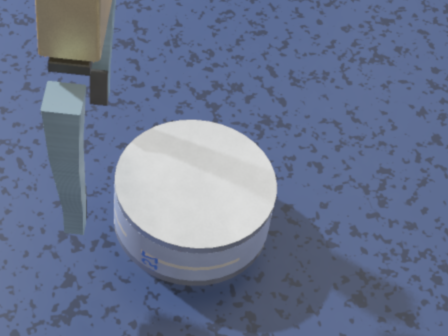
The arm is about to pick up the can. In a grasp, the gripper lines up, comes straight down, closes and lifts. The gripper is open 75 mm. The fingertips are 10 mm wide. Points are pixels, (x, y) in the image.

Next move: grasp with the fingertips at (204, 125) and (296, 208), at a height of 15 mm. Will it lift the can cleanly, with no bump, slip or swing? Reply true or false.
false
